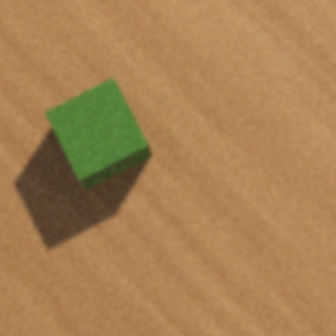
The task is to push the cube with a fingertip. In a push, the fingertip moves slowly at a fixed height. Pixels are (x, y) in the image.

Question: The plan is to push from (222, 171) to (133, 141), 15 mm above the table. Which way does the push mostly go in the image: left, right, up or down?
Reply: left

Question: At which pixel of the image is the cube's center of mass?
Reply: (99, 134)

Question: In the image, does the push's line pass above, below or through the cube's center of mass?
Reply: Through it

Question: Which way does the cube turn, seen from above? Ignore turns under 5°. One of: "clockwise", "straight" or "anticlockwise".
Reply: straight
